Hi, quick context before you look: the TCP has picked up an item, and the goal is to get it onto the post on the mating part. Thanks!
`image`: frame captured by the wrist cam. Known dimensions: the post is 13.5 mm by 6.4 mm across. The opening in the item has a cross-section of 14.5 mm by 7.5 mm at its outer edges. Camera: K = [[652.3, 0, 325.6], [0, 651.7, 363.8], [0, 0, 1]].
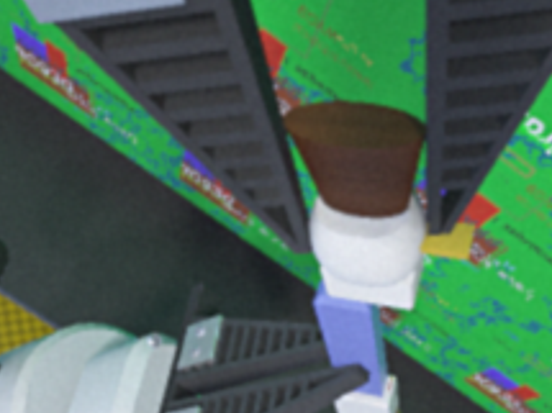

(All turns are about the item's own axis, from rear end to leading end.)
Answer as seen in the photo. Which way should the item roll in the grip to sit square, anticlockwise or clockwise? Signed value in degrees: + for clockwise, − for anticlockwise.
-15.9
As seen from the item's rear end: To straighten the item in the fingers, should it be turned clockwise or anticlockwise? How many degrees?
15.9° anticlockwise
